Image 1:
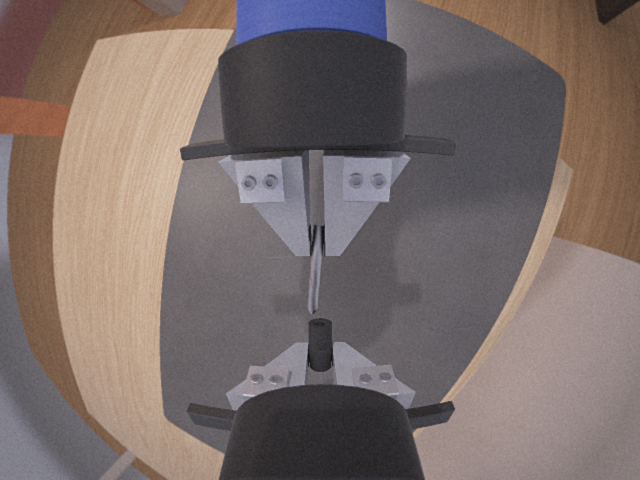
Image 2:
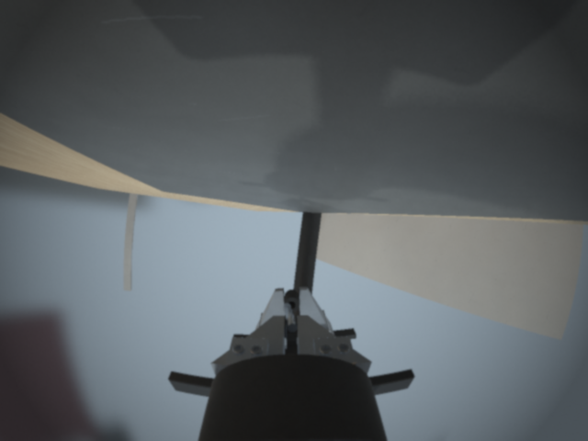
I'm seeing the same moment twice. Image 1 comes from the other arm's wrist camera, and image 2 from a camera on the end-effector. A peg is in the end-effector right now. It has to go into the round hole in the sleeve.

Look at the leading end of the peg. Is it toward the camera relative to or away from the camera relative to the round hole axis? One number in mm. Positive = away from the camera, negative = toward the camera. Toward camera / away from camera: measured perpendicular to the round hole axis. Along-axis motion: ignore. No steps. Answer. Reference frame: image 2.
-1

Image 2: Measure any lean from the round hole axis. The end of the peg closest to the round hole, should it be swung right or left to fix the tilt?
It should be swung right.

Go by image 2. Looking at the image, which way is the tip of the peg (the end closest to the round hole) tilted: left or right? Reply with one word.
left
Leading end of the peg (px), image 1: (312, 313)
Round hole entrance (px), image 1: (320, 323)
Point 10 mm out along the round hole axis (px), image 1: (320, 305)
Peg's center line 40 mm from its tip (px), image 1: (318, 235)
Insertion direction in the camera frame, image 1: [0.01, 0.99, 0.13]
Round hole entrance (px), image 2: (291, 305)
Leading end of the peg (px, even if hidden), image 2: (286, 305)
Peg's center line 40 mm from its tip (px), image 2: (291, 324)
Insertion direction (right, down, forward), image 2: [-0.02, 0.05, 1.00]
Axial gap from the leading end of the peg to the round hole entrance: 5 mm
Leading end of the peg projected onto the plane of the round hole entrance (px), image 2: (286, 303)
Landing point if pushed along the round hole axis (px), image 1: (312, 321)

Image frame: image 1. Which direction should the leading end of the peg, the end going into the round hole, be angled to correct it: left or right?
right

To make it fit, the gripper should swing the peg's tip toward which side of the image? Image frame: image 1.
Right
